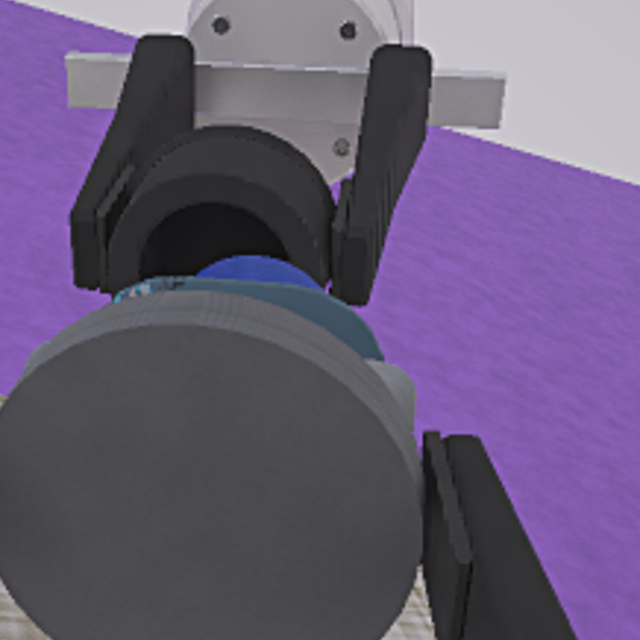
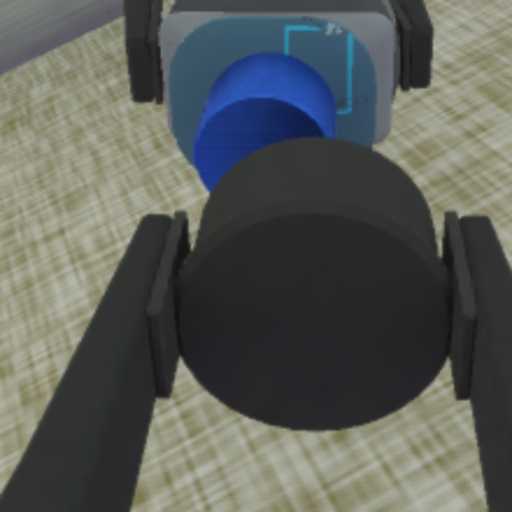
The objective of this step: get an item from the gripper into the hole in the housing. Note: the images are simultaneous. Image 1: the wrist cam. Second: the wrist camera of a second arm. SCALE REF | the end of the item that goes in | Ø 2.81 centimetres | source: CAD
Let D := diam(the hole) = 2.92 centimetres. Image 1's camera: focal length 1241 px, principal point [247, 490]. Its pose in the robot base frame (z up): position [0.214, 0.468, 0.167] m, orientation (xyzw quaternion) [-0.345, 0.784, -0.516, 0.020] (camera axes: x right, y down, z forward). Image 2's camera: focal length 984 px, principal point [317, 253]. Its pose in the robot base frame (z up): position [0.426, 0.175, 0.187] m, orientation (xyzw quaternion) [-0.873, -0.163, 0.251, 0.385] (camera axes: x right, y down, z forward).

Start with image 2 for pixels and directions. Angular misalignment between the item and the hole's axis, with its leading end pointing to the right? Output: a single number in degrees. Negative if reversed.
-0.9
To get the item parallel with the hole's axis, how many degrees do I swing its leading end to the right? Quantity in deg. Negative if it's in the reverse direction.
0.9
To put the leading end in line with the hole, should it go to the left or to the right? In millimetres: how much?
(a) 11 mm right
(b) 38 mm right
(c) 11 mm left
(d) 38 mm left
a
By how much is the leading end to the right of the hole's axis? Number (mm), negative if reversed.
-11
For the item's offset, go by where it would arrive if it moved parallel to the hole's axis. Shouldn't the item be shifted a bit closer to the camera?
No
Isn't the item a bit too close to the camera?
Yes
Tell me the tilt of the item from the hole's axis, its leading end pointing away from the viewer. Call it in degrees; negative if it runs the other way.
0.2
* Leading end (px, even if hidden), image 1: [256, 331]
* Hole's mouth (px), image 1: [214, 280]
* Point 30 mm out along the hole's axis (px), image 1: [188, 351]
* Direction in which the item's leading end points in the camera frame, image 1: [0.14, -0.53, 0.83]
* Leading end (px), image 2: [263, 160]
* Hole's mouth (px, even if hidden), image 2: [316, 242]
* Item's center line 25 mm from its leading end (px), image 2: [272, 107]
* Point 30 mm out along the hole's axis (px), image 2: [319, 164]
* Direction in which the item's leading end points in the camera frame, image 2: [-0.04, 0.54, -0.84]
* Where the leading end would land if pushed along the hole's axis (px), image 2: [253, 229]
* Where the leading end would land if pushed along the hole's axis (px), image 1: [273, 270]
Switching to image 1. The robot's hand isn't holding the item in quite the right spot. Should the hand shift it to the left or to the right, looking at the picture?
It should shift it to the left.
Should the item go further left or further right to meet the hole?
left
